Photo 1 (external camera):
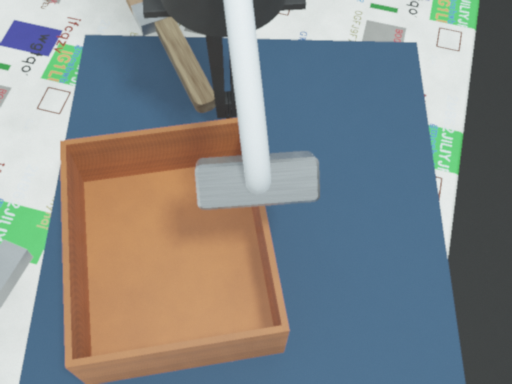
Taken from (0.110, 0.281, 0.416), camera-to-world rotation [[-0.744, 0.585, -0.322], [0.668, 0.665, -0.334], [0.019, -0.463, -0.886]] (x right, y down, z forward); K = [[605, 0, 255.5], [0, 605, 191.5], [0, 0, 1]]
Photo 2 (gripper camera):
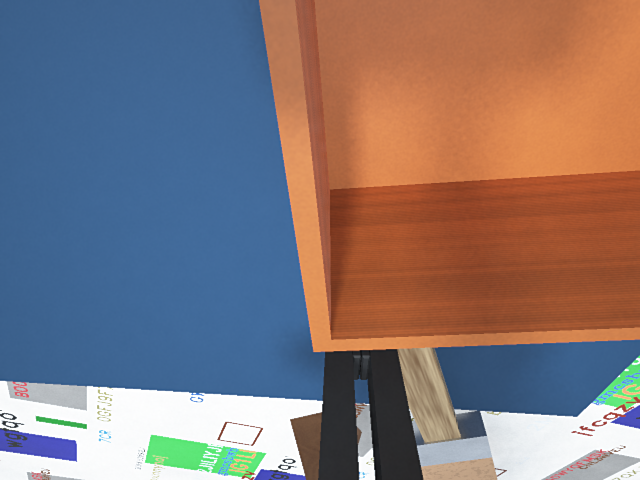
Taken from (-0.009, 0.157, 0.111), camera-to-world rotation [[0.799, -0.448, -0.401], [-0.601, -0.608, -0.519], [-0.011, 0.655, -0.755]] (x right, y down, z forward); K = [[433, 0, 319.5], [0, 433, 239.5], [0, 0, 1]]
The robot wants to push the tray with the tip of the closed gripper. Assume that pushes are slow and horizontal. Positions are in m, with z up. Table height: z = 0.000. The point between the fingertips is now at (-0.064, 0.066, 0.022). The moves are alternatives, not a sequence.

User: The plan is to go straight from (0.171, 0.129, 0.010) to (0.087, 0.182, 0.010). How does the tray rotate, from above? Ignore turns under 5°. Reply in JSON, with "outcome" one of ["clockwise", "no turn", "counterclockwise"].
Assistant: {"outcome": "counterclockwise"}

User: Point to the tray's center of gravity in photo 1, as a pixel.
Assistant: (171, 250)

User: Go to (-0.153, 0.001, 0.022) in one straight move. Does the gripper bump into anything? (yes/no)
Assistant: no

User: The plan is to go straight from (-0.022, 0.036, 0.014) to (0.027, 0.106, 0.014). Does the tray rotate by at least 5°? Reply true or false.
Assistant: false

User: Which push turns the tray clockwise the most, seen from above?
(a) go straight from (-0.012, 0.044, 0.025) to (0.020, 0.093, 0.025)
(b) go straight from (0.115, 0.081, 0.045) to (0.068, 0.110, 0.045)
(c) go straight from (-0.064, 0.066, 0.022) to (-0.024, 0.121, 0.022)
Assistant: (c)

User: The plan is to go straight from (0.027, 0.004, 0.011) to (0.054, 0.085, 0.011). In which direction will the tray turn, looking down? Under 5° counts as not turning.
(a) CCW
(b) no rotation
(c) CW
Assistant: a

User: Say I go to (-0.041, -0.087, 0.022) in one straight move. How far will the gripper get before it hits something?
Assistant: All the way
